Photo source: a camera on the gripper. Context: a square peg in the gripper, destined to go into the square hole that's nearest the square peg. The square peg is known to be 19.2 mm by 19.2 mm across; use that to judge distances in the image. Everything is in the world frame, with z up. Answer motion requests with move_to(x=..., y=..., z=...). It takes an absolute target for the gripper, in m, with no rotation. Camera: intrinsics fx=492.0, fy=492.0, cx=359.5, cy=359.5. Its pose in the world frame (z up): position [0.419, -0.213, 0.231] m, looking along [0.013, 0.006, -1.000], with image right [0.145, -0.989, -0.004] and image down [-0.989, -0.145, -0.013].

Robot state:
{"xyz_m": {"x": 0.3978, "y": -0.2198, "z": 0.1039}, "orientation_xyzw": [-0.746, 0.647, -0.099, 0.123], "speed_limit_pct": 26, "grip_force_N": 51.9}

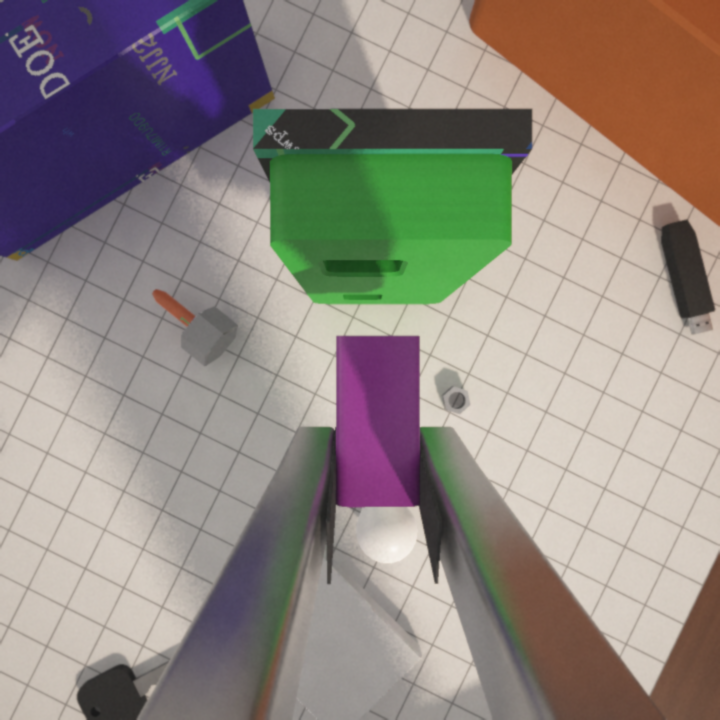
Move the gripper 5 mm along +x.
move_to(x=0.4028, y=-0.2198, z=0.1039)
